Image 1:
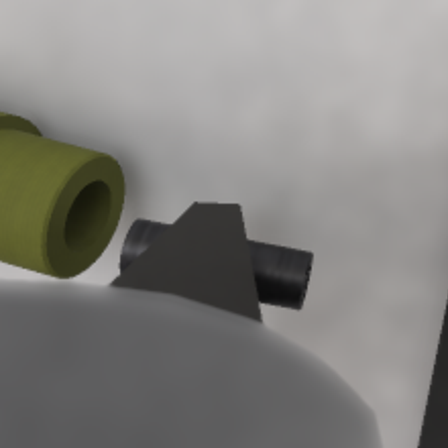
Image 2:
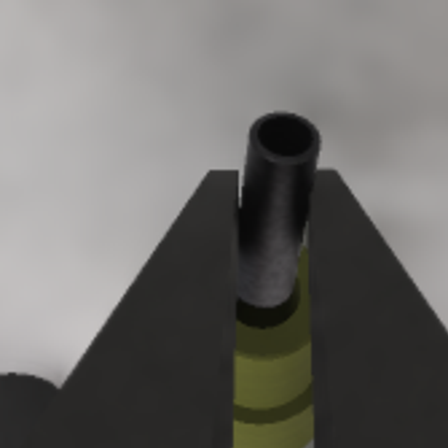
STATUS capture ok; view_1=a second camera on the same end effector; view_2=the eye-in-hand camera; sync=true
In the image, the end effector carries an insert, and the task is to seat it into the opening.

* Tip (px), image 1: (132, 247)
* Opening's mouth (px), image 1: (89, 216)
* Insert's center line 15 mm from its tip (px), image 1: (242, 268)
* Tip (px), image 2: (262, 278)
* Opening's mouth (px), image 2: (262, 290)
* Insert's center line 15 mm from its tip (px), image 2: (276, 193)
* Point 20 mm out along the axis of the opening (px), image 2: (266, 203)
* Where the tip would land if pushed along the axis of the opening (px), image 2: (261, 312)
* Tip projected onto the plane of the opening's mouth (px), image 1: (75, 231)
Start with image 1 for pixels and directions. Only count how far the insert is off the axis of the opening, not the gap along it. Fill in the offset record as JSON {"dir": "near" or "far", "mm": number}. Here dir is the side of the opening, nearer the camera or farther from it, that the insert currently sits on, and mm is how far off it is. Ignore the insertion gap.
{"dir": "near", "mm": 2}
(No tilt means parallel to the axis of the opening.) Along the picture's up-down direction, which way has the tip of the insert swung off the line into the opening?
Downward
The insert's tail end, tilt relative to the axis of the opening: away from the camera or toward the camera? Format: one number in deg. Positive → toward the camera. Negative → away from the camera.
-8.4
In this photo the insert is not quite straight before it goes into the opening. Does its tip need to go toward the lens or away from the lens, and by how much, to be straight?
Away from the lens, 8.4°
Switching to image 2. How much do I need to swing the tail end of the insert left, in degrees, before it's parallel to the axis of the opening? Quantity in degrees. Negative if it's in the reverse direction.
4.2
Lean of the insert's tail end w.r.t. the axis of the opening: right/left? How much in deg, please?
4.2 deg right
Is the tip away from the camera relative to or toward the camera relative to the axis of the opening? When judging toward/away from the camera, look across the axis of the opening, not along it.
Toward
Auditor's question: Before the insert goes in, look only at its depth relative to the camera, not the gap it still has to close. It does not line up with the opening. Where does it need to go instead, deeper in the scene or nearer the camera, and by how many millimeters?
Deeper in the scene, 3 mm
